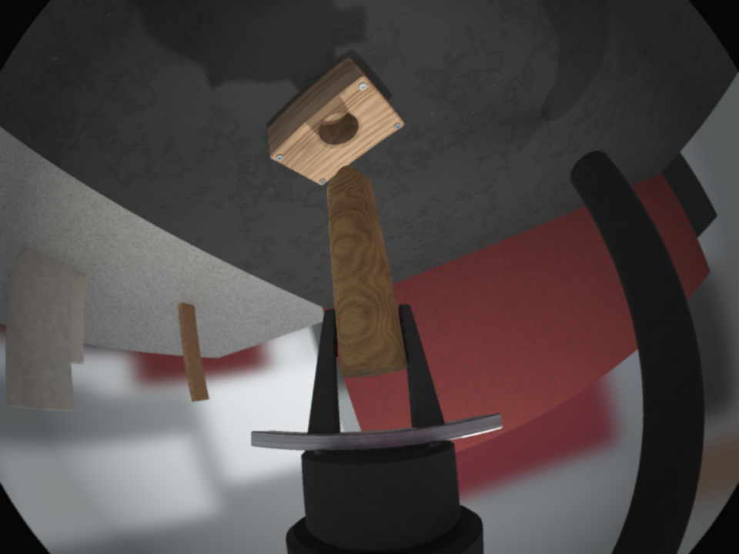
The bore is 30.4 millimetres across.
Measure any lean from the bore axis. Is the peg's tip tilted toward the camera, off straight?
No.

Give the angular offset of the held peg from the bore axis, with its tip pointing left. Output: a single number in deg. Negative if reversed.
-8

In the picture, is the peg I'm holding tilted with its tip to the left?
No

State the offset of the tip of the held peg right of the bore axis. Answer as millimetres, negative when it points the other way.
-5.9

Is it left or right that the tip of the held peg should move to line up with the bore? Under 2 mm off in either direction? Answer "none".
right

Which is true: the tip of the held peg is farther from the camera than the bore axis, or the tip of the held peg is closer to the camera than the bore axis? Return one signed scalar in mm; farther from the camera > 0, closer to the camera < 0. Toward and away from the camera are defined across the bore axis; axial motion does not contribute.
0.2
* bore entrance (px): [339, 130]
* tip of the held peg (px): [347, 173]
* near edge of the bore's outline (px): [333, 115]
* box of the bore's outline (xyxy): [319, 113, 359, 146]
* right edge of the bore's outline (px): [359, 123]
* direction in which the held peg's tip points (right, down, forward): [-0.13, -0.87, 0.47]
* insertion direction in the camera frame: [-0.31, -0.89, 0.33]
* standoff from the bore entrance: 43.1 mm
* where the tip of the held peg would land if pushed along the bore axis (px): [332, 134]
